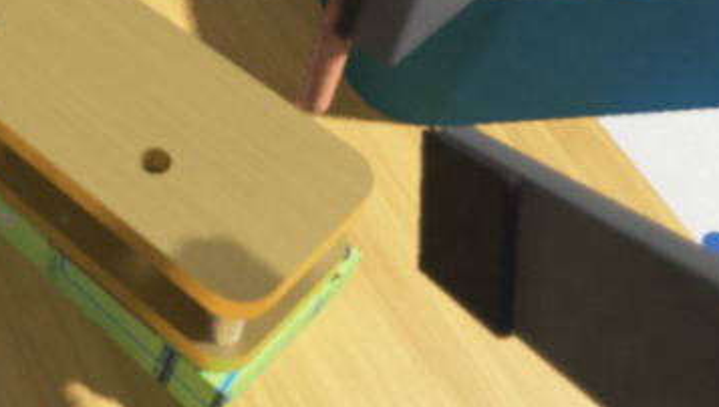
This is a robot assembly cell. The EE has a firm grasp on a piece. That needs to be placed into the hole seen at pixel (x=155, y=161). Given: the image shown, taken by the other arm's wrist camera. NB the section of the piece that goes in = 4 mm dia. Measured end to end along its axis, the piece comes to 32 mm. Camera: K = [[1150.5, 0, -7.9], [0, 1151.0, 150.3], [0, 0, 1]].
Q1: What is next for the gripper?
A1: Tilt the piece's tail end 3 degrees to the far side, pivoting on its tip. Shift the piece 19.2 mm left and 12.8 mm to the far side. Then push it straight in.
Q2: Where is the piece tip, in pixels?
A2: (312, 101)
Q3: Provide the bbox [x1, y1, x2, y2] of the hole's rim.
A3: [139, 147, 171, 174]
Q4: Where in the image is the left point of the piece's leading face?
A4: (296, 98)
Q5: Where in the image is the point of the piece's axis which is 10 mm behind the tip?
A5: (328, 53)
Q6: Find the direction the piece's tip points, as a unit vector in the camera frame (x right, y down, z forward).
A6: [0.05, 0.52, 0.85]
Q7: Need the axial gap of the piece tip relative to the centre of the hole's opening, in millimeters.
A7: 38.5 mm
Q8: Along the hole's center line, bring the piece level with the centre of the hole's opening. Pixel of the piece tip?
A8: (264, 255)
